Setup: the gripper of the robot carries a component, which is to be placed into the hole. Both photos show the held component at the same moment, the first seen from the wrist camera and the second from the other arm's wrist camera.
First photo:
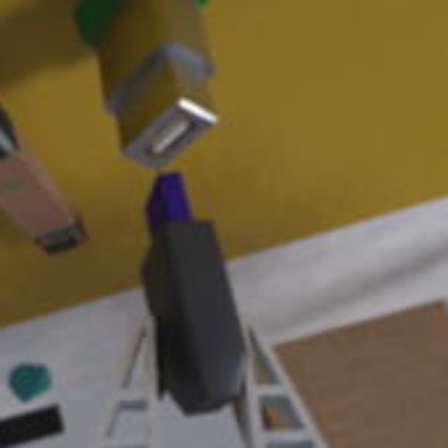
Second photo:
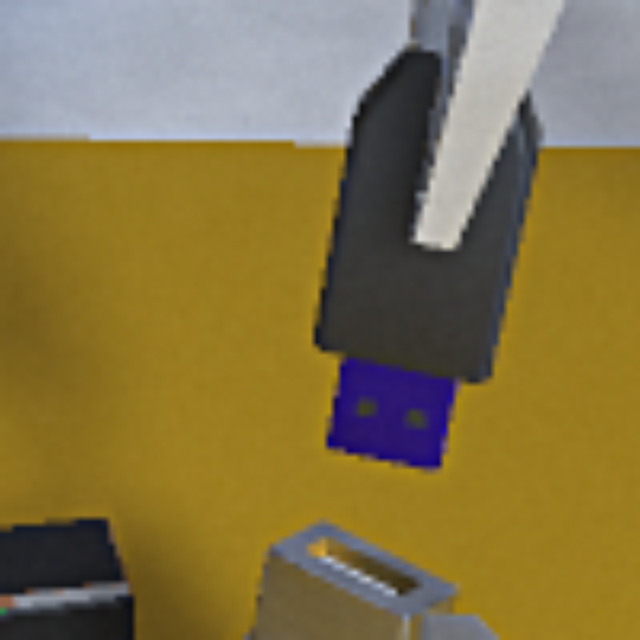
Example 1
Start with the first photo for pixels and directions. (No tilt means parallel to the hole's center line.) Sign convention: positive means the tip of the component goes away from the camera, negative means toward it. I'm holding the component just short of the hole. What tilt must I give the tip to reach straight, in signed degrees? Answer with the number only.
2
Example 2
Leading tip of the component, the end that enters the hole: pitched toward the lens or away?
Toward the lens
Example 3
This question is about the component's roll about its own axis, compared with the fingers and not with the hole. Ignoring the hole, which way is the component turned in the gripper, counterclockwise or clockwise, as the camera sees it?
It's turned clockwise in the gripper.
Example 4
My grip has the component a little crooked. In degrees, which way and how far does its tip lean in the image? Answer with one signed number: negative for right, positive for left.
2°
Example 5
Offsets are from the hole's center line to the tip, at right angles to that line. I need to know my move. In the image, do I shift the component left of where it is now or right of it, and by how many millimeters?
Right of it, 3 mm
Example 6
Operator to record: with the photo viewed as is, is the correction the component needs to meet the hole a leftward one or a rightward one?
Rightward
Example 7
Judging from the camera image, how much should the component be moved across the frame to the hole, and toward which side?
3 mm toward the right
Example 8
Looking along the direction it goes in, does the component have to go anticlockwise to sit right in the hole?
No
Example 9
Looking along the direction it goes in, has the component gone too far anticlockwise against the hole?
Yes
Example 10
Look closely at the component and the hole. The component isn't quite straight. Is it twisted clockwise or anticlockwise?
anticlockwise
